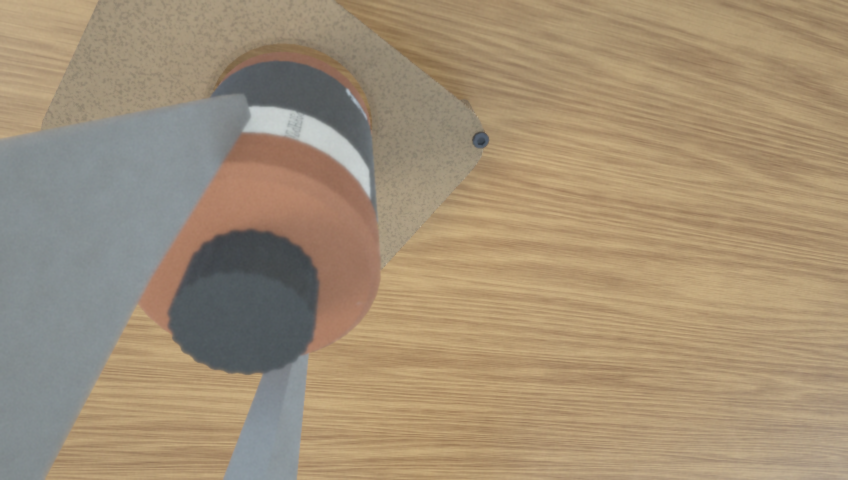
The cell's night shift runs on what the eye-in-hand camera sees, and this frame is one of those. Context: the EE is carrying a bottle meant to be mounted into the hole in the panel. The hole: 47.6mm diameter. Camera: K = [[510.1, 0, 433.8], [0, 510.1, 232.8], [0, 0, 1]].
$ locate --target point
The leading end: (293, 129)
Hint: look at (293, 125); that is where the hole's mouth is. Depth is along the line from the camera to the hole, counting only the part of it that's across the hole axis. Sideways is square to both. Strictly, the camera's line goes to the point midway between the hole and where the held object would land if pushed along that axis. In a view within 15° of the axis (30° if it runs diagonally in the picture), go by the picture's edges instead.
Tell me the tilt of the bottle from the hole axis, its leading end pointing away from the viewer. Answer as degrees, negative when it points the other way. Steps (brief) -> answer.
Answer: Leading end at (293, 129)
50 mm back along its center line: (271, 217)
If it were straight, that would be at (271, 217)
The difference has a component of 0.0 px toward the viewer
At about 3.82 px/mm, that's 0.0 / 3.82 = 0.0 mm
Its tail end leans asin(0.0 / 50) = 0° that way
Final answer: 0

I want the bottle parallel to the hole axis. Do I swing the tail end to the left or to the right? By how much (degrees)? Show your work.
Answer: Leading end at (293, 129)
50 mm back along its center line: (271, 217)
If it were straight, that would be at (271, 217)
The difference has a component of 0.0 px to the left
At about 4.77 px/mm, that's 0.0 / 4.77 = 0.0 mm
Its tail end leans asin(0.0 / 50) = 0° that way
Final answer: 0°
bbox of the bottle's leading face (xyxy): [218, 57, 364, 191]
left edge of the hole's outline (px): (210, 101)
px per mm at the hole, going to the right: 3.5
